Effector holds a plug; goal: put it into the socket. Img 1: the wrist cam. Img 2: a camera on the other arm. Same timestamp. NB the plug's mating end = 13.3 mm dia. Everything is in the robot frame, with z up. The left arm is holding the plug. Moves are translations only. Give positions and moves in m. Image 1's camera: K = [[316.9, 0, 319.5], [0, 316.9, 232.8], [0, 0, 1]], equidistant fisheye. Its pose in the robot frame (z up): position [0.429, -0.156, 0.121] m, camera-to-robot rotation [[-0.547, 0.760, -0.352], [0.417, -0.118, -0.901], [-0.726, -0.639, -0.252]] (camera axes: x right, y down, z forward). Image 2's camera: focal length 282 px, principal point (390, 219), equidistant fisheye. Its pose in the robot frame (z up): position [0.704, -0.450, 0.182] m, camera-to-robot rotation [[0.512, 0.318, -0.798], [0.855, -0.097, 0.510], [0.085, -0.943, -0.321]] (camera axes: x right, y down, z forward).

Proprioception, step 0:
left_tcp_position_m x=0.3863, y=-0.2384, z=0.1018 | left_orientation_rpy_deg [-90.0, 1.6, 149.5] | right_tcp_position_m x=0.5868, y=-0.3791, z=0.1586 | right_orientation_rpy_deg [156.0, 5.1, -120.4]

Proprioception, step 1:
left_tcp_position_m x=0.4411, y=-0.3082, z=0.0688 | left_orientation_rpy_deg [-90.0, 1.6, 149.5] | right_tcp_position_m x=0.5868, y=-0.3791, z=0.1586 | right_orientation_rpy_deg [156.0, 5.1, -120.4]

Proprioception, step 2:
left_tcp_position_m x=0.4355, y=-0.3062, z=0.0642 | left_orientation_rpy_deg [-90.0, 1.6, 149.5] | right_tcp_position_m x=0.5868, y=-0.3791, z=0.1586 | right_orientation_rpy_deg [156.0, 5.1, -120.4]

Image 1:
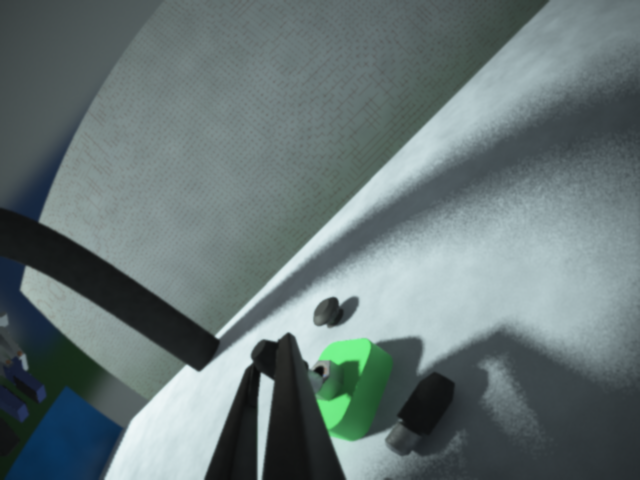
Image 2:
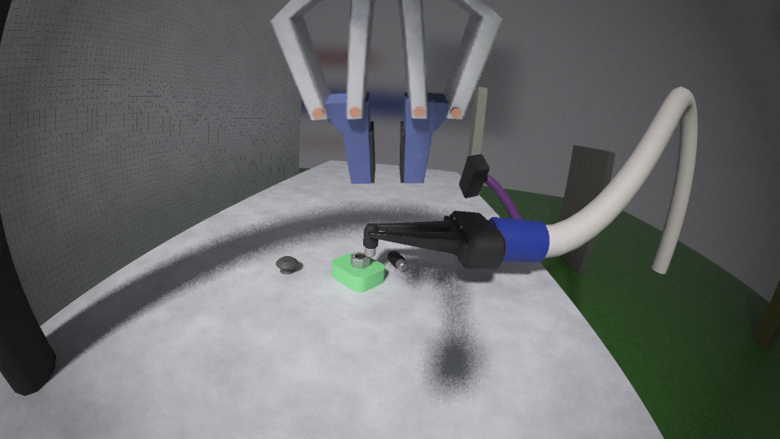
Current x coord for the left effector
0.4355 m
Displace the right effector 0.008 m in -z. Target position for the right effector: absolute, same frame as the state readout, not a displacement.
x=0.5868, y=-0.3791, z=0.1506
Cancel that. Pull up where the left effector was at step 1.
x=0.4411, y=-0.3082, z=0.0688
